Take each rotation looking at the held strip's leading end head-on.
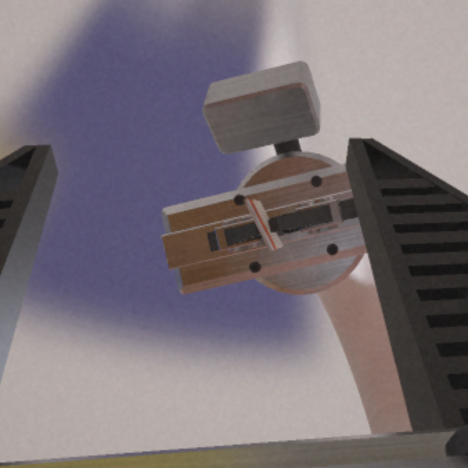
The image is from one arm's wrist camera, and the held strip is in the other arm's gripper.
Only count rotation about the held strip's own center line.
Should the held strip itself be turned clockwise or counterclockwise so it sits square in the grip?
clockwise
